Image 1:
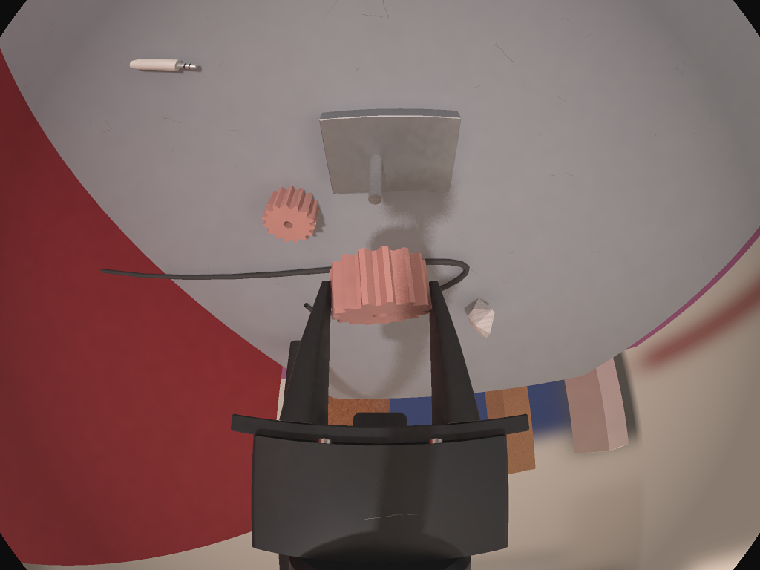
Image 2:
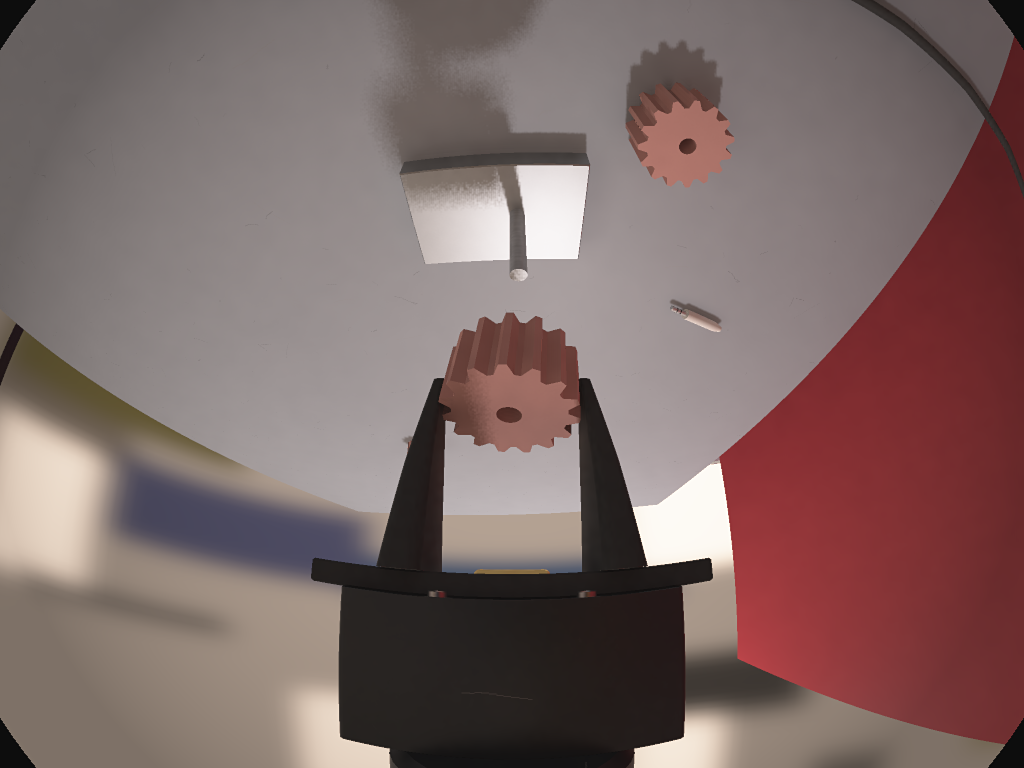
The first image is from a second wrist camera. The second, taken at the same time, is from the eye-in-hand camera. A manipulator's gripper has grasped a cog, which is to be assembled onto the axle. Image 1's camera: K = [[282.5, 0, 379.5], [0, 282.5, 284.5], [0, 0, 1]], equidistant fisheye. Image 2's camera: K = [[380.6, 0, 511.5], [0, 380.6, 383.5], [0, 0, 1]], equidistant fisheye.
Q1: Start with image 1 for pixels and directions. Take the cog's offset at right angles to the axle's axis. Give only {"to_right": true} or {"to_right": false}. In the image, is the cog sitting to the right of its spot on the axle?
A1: {"to_right": true}
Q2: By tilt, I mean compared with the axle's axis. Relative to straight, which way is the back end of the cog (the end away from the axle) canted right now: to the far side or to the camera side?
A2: Far side
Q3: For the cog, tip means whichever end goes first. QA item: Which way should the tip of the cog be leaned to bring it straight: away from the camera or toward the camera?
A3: The tip should be leaned 14.1° away from the camera.
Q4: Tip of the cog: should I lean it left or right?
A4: Right.
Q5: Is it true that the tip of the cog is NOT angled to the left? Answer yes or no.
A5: no
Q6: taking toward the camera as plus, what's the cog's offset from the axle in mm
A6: -2.5 mm
